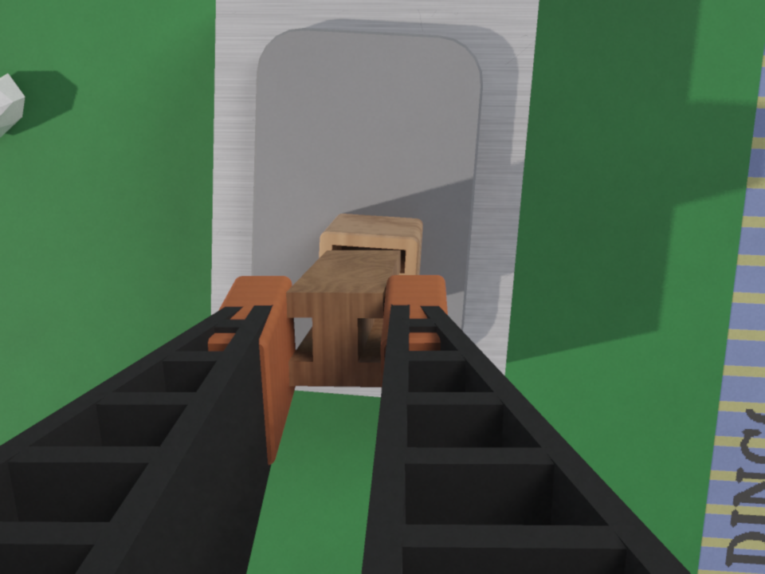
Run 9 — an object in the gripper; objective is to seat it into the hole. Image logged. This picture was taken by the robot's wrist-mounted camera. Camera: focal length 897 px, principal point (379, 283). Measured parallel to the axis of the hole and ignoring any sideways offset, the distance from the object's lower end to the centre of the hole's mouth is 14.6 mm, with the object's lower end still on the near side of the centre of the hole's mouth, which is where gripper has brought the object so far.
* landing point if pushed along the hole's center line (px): (370, 272)
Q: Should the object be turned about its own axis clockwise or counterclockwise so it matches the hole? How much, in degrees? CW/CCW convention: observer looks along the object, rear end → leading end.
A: clockwise, 4°
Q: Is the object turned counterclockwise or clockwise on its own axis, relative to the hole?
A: counterclockwise
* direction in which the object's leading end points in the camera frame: [0.08, -0.18, 0.98]
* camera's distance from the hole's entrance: 19.8 cm
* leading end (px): (363, 286)
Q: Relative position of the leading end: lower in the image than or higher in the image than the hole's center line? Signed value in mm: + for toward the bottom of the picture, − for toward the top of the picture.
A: -2.5
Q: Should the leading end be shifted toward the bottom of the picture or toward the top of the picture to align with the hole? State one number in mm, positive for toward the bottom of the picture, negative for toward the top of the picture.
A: 2.5
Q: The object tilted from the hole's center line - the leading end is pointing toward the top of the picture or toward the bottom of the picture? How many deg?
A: down, 2°
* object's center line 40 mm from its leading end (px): (339, 332)
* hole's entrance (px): (366, 283)
